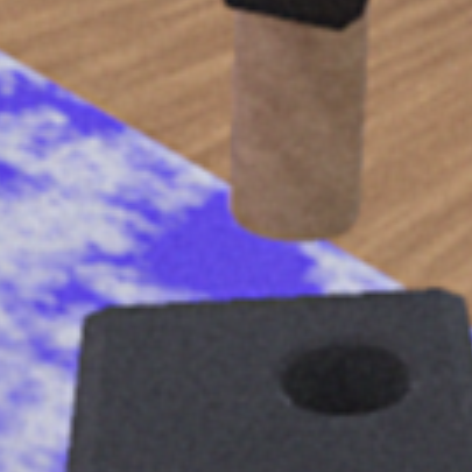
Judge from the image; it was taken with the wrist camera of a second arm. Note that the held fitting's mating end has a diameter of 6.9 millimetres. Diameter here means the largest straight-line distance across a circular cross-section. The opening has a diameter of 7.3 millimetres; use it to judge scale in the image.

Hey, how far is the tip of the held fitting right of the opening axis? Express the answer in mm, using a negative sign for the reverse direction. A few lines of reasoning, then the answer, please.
Tip at (294, 214), opening at (346, 373)
Gap along the axis ≈ 9.9 mm
Pushed straight in, it lands at (301, 378)
Its miss has a component of 44.7 px left
Scale that way ≈ 18.6 px/mm
Offset = 44.7 / 18.6 = 2.4 mm
Final answer: -2.4

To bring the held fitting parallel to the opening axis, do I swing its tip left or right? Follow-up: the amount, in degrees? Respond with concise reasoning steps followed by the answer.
Tip at (294, 214)
10 mm back along its center line: (301, 35)
If it were straight, that would be at (287, 39)
The difference has a component of 13.9 px right
At about 19.7 px/mm, that's 13.9 / 19.7 = 0.7 mm
Its tail end leans asin(0.7 / 10) = 4° that way, so its tip points left
Final answer: 4 degrees right

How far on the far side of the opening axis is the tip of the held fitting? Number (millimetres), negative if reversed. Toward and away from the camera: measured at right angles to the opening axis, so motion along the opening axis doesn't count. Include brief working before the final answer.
Tip at (294, 214), opening at (346, 373)
Gap along the axis ≈ 9.9 mm
Pushed straight in, it lands at (301, 378)
Its miss has a component of 2.4 px closer to the camera
Scale that way ≈ 10.32 px/mm
Offset = 2.4 / 10.32 = 0.2 mm
Final answer: -0.2

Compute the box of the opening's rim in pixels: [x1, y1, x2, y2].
[279, 337, 413, 412]

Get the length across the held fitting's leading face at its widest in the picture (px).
131

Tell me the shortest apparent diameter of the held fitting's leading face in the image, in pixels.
58

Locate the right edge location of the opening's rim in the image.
(413, 370)

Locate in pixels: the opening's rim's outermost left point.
(278, 376)

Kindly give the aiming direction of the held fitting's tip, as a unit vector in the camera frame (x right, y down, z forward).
[-0.04, 0.96, 0.29]

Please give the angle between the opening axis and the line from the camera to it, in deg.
57
